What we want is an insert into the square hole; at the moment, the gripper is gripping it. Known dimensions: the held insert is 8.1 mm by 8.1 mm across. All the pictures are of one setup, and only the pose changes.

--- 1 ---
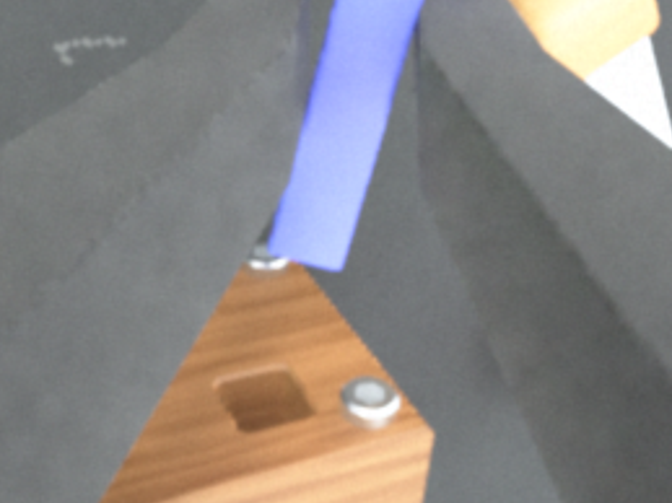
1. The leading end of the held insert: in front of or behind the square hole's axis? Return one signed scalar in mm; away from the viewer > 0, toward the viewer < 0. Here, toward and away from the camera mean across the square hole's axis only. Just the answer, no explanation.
2.3
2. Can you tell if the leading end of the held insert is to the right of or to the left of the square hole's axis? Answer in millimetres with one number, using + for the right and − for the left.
2.7
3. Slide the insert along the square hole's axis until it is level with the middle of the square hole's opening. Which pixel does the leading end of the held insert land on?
[290, 385]
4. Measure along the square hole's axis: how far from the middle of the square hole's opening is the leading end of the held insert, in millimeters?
18.6 mm

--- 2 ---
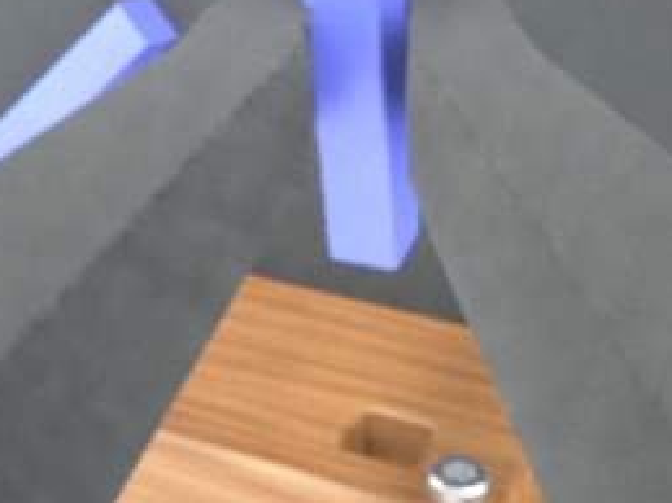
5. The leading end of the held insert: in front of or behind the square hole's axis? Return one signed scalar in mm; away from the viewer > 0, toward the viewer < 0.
2.7
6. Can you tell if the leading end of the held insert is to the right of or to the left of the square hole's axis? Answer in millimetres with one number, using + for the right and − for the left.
-3.1
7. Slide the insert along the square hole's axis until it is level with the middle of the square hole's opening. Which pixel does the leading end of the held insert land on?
[362, 420]
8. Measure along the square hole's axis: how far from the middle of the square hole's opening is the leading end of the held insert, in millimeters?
21.7 mm

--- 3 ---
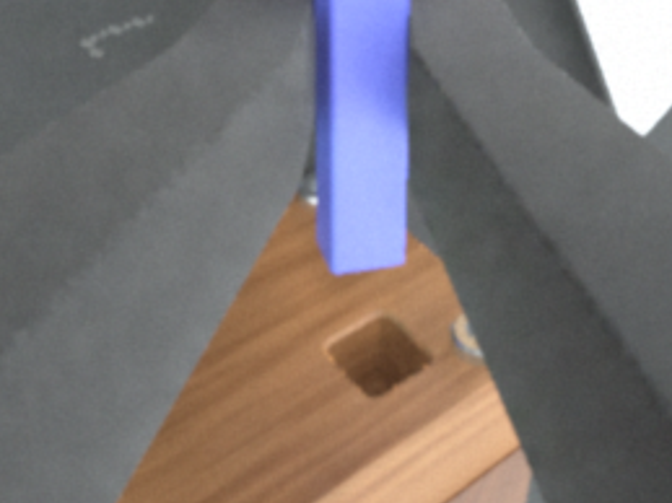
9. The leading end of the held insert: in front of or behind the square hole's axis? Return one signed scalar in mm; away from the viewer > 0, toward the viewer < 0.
3.2
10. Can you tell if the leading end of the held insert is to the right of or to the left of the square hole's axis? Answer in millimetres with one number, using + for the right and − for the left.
-2.6
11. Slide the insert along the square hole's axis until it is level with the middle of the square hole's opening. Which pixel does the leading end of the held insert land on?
[356, 329]
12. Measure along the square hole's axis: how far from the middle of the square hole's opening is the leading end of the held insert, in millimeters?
12.3 mm
